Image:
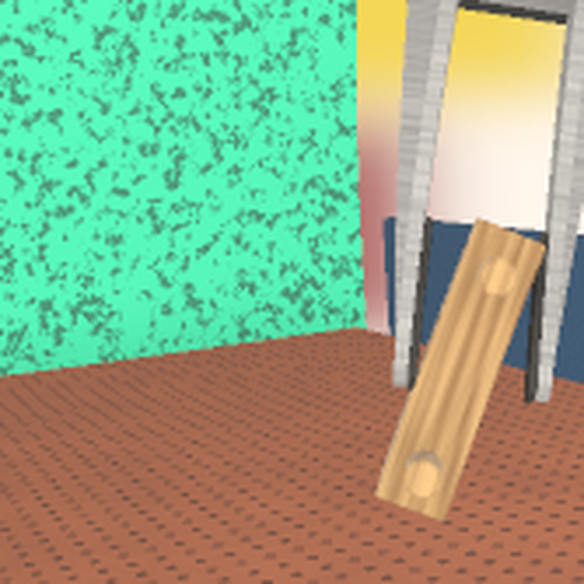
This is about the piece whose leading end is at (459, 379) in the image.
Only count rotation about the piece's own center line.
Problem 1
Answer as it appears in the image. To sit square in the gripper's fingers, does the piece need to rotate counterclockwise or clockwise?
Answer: Counterclockwise
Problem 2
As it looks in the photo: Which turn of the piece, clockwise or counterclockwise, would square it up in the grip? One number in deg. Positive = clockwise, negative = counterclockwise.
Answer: -15
